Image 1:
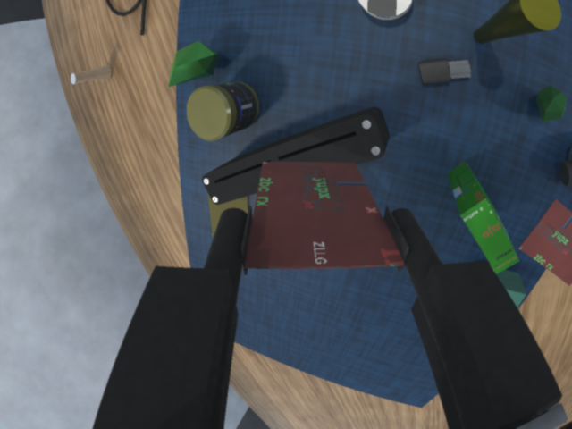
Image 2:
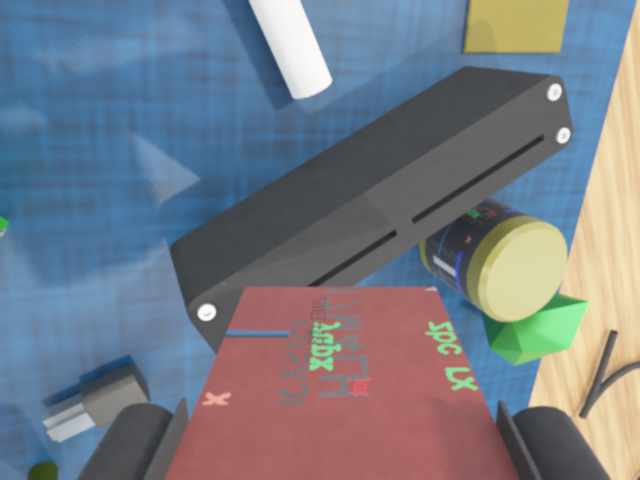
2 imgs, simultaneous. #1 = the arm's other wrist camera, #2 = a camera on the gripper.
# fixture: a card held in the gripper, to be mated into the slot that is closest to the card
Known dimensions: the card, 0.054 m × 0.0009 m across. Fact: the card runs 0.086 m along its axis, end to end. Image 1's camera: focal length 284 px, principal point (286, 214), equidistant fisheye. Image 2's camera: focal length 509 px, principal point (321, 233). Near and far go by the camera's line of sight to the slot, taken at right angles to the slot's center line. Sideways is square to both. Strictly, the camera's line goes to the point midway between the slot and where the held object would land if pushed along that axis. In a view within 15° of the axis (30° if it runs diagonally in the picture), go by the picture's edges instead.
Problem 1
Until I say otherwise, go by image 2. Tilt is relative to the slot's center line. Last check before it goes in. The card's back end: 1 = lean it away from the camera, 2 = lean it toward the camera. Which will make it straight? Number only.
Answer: 1
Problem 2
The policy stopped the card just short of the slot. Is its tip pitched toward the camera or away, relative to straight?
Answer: Its tip is pitched away from the camera.
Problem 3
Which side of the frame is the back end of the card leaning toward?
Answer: Left
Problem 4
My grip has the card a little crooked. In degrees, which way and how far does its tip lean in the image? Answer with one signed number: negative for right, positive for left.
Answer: -16.1°
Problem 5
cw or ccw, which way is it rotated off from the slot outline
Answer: cw
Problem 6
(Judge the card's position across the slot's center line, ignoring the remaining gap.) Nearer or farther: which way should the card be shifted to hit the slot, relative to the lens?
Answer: Farther
